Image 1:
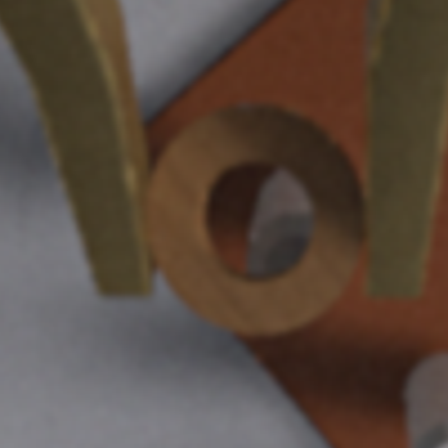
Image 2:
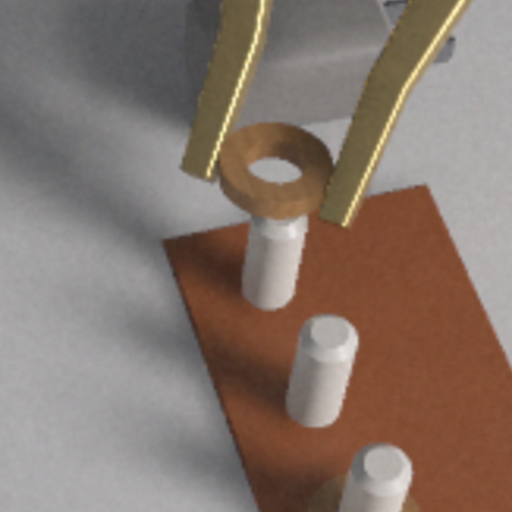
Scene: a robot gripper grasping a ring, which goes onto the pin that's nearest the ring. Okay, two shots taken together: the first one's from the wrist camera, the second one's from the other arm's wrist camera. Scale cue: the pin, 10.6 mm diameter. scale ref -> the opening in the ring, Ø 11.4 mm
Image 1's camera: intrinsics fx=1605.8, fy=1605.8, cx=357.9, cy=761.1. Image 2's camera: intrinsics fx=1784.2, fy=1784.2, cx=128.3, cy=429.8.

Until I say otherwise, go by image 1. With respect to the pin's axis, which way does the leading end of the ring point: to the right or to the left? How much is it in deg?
2° right
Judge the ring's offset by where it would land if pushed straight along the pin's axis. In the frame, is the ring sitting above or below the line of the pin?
Above
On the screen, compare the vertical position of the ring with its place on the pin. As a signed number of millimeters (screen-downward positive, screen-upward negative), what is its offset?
-6 mm
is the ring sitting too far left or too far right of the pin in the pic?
too far left
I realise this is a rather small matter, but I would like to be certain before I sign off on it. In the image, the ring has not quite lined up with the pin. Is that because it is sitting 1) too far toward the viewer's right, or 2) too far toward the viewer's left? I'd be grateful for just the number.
2
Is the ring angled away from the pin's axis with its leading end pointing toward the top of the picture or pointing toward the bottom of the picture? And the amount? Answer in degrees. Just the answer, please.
7° down
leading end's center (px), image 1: [259, 217]
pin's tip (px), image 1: [296, 268]
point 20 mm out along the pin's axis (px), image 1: [289, 327]
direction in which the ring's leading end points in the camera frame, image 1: [0.04, -0.43, 0.90]
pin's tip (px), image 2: [280, 211]
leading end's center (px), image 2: [273, 179]
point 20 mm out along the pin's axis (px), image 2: [292, 143]
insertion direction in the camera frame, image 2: [-0.03, 0.51, 0.86]
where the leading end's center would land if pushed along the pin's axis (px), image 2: [273, 184]
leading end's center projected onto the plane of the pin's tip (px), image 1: [260, 213]
